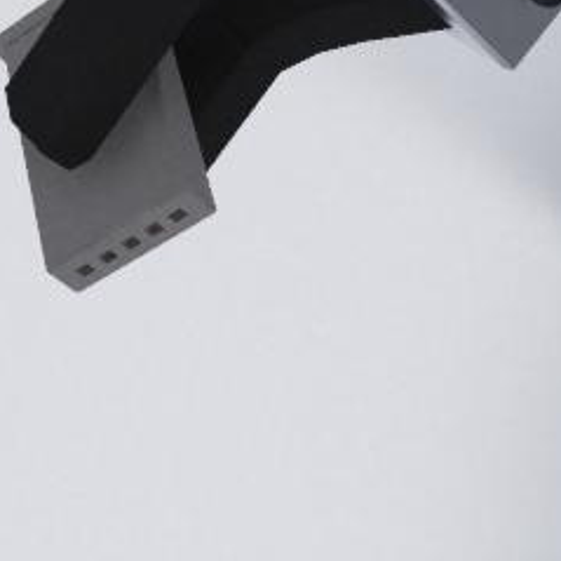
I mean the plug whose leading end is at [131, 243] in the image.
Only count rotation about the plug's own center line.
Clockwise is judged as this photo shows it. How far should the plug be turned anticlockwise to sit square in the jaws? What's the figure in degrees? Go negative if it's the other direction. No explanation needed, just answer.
7
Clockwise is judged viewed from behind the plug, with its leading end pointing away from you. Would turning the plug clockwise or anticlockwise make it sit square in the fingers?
Clockwise
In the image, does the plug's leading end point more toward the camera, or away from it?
Toward
